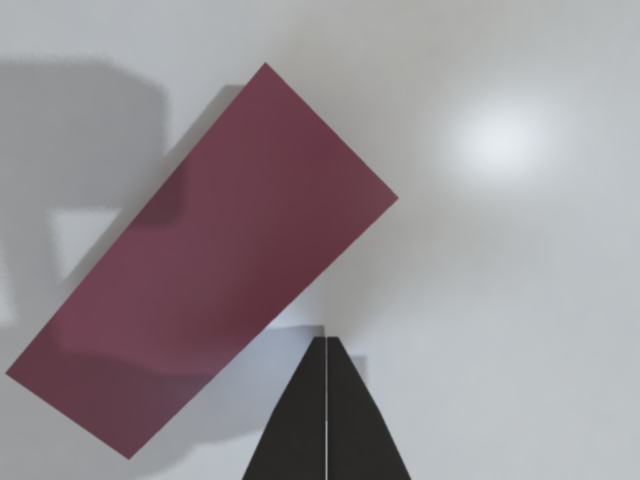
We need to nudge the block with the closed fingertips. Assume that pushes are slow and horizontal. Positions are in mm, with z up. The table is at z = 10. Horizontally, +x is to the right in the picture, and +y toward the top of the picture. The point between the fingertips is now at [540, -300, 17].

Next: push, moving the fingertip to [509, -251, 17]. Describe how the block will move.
It slides, and turns counterclockwise by about 35° (seen from above).

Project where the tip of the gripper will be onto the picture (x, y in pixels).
[223, 213]

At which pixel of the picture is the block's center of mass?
[205, 272]

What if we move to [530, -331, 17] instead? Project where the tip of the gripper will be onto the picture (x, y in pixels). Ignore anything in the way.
[298, 433]
